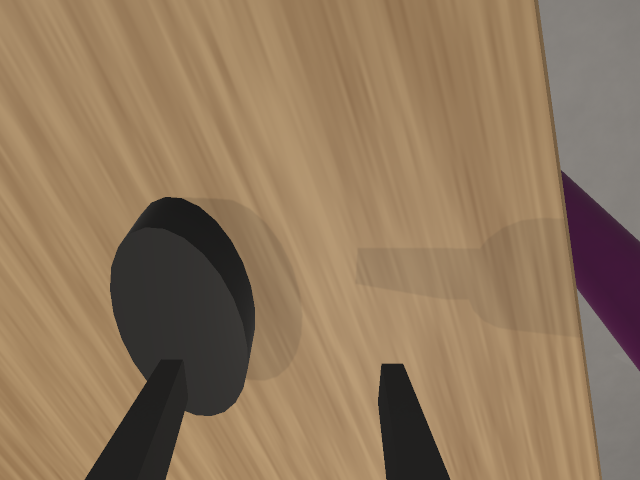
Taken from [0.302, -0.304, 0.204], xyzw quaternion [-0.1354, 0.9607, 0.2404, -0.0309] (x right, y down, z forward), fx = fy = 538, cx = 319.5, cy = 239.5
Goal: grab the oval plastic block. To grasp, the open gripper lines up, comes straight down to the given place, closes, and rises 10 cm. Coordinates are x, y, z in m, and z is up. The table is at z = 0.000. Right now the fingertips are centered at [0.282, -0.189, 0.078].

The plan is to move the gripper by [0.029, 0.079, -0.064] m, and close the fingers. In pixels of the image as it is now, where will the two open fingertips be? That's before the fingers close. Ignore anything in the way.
[128, 392] and [254, 394]

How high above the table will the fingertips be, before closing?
0.013 m

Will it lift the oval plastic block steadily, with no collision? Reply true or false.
false
